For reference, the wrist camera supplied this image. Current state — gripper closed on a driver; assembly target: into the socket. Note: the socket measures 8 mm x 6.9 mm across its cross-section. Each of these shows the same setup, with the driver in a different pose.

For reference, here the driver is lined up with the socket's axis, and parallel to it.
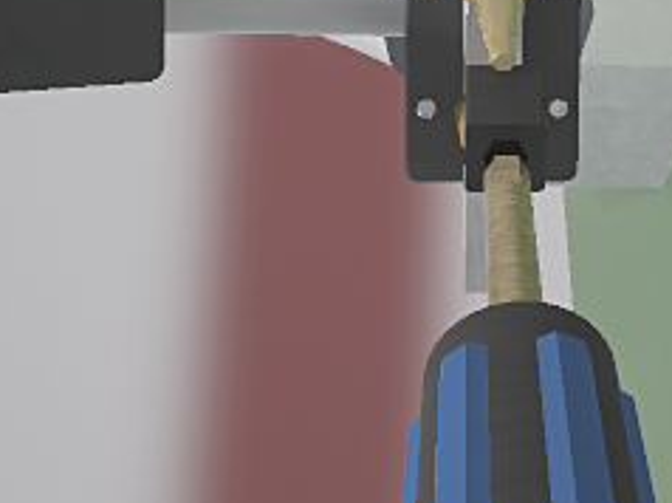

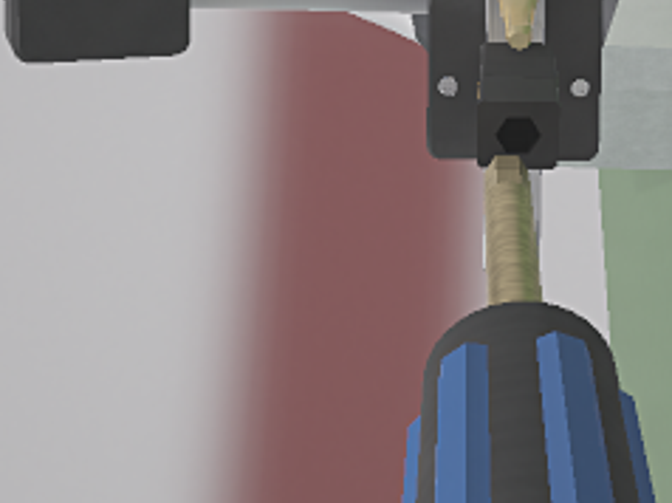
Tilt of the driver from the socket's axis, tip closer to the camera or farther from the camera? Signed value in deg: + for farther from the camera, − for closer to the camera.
1
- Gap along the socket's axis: 7 mm

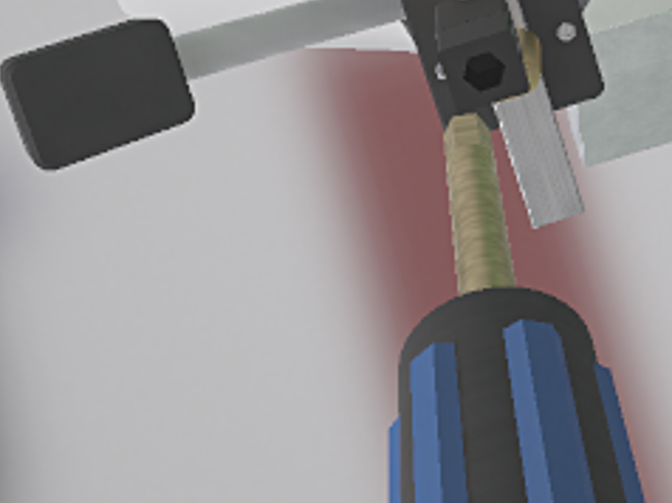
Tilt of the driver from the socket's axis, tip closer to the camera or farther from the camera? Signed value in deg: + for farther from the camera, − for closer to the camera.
-6
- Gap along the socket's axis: 20 mm

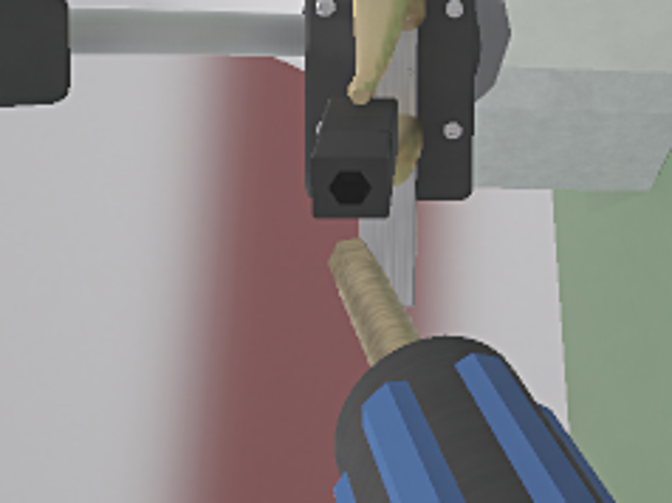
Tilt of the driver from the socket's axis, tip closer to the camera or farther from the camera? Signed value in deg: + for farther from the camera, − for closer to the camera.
13
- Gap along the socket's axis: 21 mm

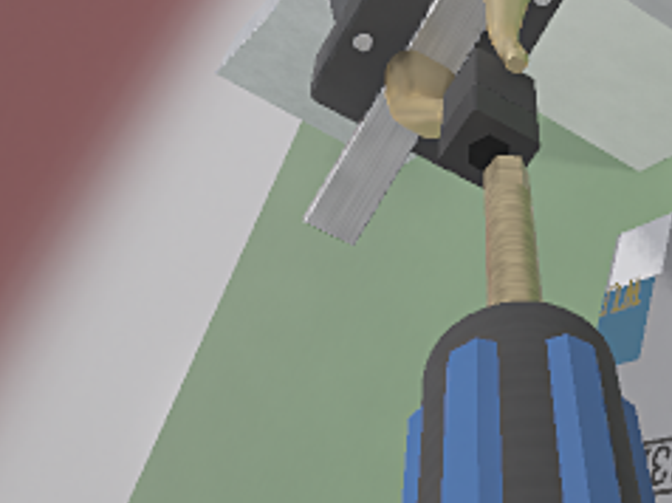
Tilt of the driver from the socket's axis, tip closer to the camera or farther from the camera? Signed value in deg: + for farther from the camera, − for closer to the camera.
2
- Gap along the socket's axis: 9 mm

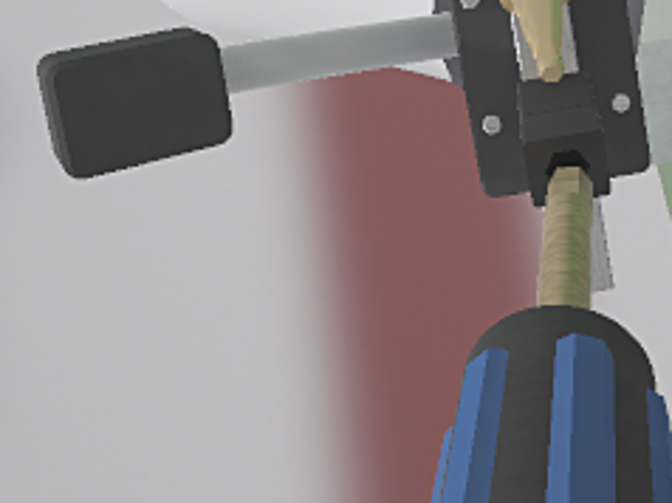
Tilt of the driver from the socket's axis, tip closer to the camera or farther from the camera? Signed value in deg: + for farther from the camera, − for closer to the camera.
3
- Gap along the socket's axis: 5 mm

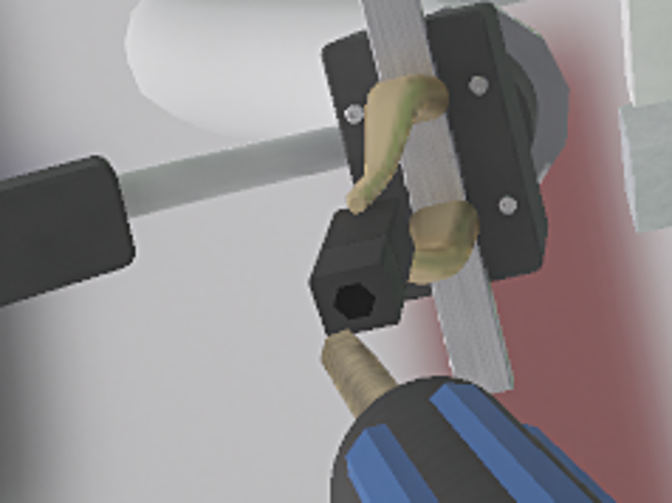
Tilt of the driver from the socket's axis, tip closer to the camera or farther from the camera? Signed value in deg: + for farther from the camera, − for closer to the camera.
23
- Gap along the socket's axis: 17 mm

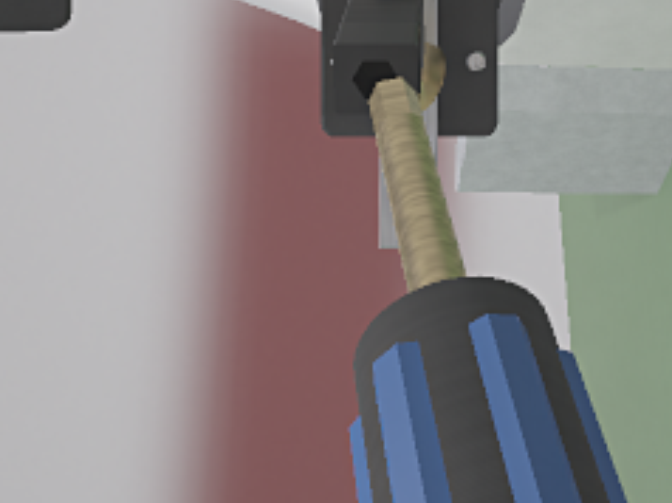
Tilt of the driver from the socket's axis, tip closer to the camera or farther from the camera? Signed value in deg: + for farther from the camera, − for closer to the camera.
-9
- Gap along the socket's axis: 11 mm
